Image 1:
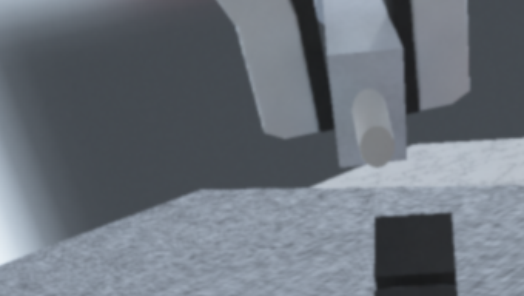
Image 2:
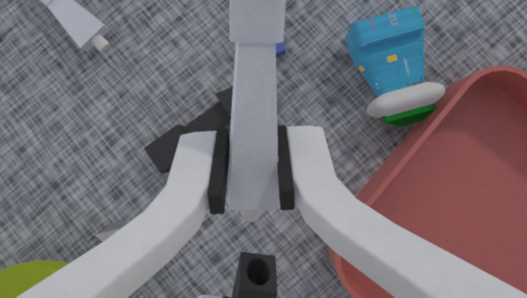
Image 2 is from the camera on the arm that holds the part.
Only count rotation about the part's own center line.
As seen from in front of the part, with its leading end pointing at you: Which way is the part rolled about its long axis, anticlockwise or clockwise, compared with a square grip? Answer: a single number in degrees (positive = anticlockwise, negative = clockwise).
-3
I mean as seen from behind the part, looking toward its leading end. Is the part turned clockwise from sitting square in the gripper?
no
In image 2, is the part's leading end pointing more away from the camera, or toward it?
away
